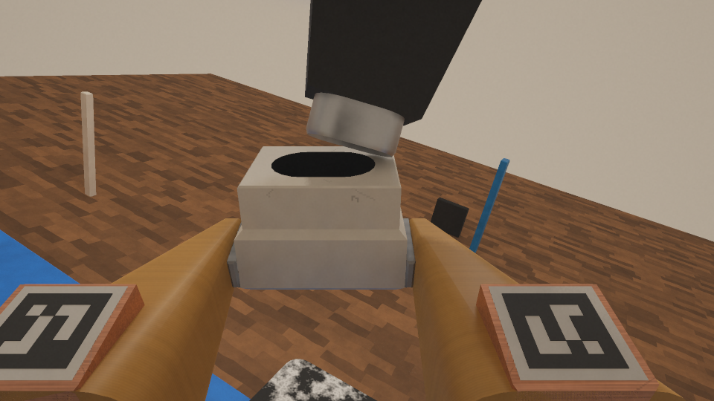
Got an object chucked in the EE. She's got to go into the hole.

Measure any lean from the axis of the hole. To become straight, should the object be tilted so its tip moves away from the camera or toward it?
It should be tilted so its tip moves away from the camera.

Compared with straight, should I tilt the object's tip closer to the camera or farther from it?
Farther from the camera.

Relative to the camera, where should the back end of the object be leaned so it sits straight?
Toward the camera

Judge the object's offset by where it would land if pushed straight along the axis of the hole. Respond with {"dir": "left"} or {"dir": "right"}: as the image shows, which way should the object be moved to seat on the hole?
{"dir": "left"}

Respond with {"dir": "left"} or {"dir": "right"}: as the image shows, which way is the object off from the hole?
{"dir": "right"}

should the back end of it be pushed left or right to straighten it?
left

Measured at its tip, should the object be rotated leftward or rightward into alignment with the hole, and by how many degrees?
Rightward, 16°
